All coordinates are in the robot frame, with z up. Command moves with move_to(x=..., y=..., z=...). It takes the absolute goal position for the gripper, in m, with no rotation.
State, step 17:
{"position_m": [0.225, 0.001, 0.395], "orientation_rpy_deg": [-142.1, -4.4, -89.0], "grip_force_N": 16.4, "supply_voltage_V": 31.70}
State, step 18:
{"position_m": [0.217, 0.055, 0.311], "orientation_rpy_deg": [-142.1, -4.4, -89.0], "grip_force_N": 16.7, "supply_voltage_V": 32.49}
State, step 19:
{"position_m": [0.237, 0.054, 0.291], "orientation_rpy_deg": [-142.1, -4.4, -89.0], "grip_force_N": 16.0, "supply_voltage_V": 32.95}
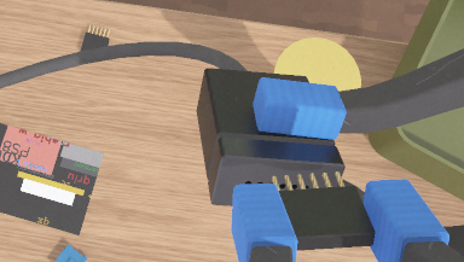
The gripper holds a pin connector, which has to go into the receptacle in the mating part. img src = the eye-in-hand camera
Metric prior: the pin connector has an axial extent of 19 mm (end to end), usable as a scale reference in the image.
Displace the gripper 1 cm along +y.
move_to(x=0.237, y=0.064, z=0.291)
